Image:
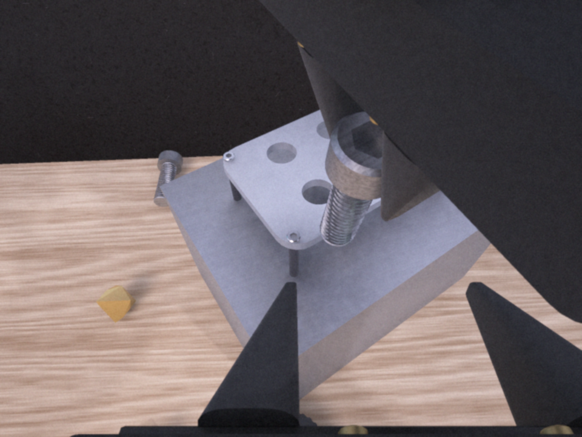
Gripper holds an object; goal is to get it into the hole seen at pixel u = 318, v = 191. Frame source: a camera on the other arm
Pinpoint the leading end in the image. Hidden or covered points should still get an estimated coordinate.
[336, 231]

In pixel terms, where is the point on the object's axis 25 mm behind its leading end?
[348, 202]

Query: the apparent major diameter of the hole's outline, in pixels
33 px

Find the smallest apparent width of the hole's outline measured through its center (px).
25 px

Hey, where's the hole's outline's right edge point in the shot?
[334, 193]

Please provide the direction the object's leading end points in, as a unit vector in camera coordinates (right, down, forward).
[-0.06, 0.47, 0.88]

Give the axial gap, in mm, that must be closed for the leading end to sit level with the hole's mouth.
2.9 mm

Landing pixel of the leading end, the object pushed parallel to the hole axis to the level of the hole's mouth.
[336, 234]

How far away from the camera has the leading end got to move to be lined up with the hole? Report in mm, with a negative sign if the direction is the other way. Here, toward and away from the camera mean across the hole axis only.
24.1

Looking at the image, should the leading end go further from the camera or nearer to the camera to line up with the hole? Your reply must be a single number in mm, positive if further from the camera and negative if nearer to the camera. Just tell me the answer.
24.1

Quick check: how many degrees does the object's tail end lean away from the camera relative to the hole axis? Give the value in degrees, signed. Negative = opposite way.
-7
